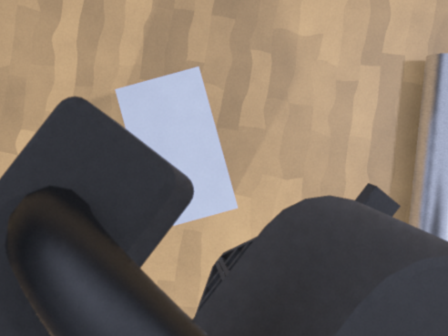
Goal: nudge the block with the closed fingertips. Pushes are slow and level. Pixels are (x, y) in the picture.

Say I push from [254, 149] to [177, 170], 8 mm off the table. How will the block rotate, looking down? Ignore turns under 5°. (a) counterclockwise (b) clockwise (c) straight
b
